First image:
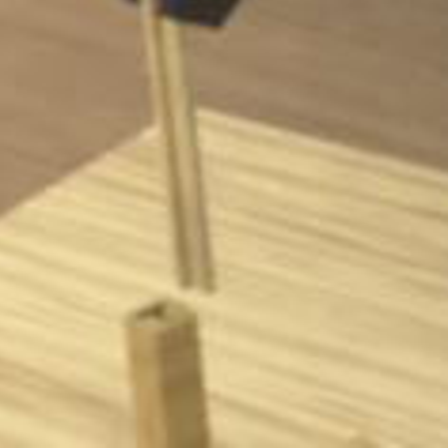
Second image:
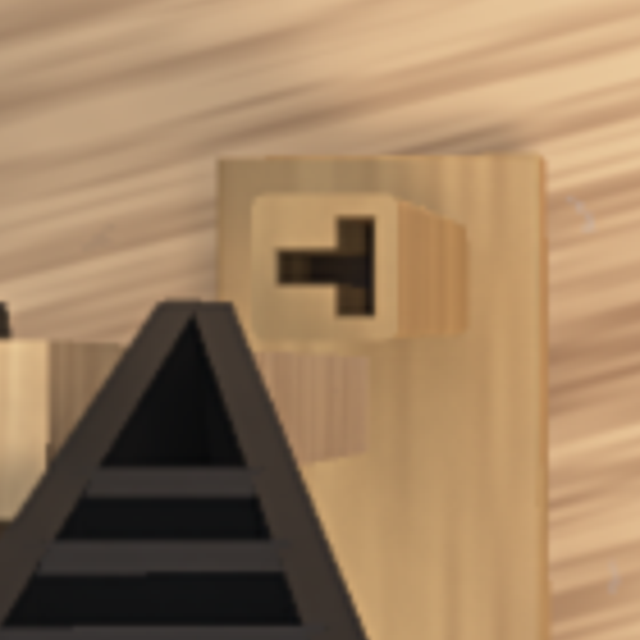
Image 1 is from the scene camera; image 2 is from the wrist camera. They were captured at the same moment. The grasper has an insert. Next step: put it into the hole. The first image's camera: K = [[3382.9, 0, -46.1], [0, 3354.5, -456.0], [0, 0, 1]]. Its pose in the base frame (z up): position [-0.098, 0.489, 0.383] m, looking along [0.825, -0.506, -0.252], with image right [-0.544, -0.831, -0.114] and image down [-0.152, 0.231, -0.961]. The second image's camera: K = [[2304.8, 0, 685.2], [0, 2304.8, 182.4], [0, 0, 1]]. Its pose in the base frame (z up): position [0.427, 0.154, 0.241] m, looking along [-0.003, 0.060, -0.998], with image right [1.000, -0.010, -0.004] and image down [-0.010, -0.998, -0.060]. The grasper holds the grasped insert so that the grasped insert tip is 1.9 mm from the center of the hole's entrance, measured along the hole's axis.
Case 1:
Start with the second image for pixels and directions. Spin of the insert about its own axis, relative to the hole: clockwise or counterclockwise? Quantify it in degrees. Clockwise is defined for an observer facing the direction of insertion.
0°
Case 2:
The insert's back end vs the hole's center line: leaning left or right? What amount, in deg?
1° left
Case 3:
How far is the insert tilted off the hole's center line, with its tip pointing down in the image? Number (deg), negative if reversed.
1
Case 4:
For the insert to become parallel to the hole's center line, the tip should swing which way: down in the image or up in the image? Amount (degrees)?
1° up
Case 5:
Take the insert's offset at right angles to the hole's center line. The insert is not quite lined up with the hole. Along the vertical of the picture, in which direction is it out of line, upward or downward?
Downward
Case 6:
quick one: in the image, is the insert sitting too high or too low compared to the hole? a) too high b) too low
b
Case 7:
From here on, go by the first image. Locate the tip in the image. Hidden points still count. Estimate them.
x=200, y=287
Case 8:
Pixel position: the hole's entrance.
x=160, y=313
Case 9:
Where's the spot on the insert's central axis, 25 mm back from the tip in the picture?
x=187, y=173
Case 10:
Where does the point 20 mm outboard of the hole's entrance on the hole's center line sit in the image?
x=149, y=221
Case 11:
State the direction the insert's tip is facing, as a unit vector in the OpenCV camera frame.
[0.12, 0.95, 0.28]
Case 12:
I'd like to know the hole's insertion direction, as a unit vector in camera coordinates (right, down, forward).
[0.11, 0.96, 0.25]
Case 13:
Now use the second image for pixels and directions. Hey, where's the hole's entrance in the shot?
x=324, y=267
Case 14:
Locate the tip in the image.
x=321, y=404
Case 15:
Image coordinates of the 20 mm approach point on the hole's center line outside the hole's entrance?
x=276, y=260
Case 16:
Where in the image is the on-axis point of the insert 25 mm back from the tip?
x=249, y=409
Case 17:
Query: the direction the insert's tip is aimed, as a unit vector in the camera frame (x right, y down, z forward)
[0.02, 0.08, 1.00]
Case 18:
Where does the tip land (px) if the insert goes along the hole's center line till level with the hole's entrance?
x=325, y=404
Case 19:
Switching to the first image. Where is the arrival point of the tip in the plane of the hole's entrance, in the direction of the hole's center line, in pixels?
x=201, y=296
